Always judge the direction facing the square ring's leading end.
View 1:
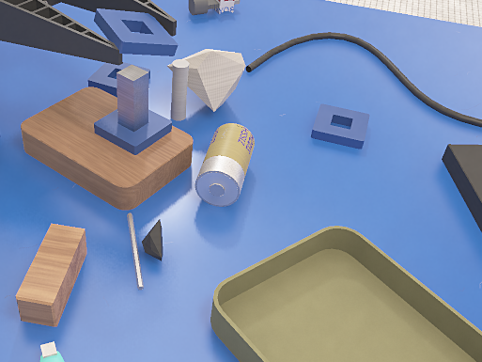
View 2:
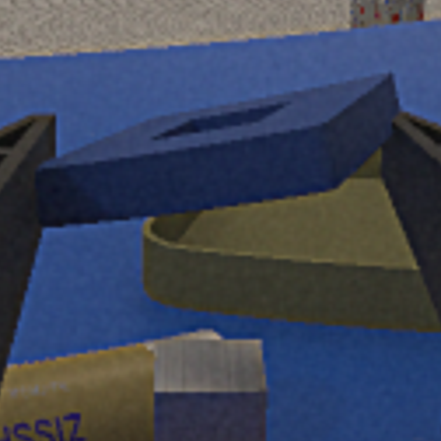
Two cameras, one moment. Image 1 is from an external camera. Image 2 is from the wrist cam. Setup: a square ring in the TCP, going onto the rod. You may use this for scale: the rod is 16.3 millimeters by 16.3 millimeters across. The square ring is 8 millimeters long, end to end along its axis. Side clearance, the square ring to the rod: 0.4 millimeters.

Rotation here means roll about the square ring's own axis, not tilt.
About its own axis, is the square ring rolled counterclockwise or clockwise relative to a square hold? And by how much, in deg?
counterclockwise, 23 degrees
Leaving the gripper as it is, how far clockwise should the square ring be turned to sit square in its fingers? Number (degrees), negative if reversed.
23
